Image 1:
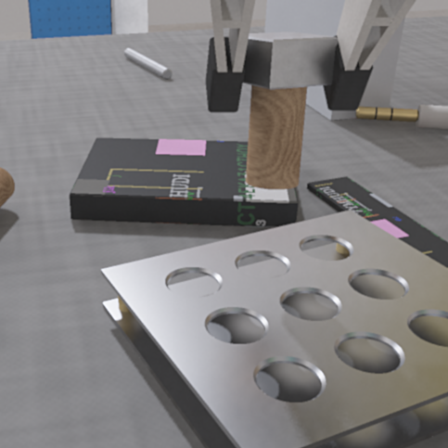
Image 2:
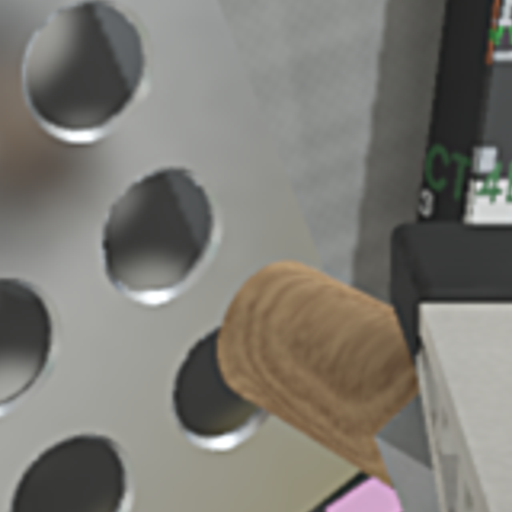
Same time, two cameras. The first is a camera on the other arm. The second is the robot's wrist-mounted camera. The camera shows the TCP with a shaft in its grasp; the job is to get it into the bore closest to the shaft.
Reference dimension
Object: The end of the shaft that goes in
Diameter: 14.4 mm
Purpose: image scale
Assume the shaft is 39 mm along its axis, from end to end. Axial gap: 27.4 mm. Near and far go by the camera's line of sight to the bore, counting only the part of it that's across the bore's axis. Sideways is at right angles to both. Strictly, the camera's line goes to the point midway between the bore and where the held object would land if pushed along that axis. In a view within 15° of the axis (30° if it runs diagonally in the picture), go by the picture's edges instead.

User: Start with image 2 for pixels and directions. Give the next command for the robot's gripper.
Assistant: Tilt the shaft's back end 4.3 degrees toward the bottom of the picture and 6.2 degrees to the near side, pivoting on its tip. Move the shaft 1.5 mm toward the top of the picture and 1.6 mm to the far side. Then slide it straight in.
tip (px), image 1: (272, 182)
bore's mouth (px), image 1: (262, 263)
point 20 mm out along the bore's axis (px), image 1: (267, 203)
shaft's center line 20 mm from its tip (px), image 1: (277, 109)
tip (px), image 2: (273, 329)
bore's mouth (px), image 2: (162, 234)
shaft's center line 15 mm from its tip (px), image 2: (377, 387)
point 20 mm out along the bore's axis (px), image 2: (253, 296)
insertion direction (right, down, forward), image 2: [-0.49, -0.16, 0.86]
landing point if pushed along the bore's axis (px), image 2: (146, 239)
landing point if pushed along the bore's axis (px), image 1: (264, 267)

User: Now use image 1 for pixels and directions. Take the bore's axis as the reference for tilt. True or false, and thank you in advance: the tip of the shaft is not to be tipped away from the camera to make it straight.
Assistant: False

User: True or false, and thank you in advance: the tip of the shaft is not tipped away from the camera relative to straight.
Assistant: True
